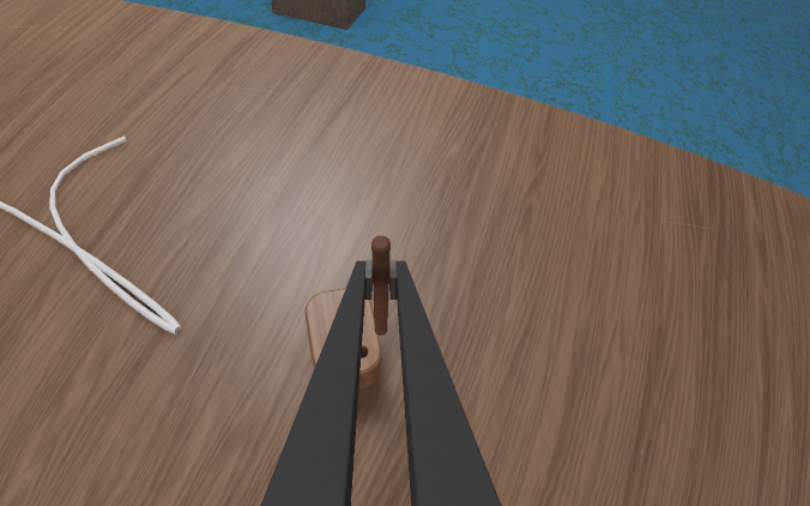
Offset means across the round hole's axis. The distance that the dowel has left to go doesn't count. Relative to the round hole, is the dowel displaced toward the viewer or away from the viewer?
Away from the viewer
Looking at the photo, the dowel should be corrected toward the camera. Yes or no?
Yes
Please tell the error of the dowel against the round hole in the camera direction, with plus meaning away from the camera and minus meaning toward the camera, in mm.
+6.3 mm
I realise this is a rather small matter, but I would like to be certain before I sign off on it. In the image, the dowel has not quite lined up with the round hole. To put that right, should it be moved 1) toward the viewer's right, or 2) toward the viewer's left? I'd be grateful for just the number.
2
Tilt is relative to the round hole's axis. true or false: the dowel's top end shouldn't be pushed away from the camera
false
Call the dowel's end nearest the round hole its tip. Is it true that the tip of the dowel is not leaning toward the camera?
Yes
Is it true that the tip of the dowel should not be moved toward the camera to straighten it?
No
